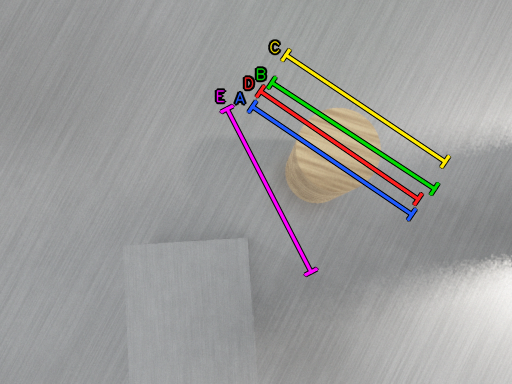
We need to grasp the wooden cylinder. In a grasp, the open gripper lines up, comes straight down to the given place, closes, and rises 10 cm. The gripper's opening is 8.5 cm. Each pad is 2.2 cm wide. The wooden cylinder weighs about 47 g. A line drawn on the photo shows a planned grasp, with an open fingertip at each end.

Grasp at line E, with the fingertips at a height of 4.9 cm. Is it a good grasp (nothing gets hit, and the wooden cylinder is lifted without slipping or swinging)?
No
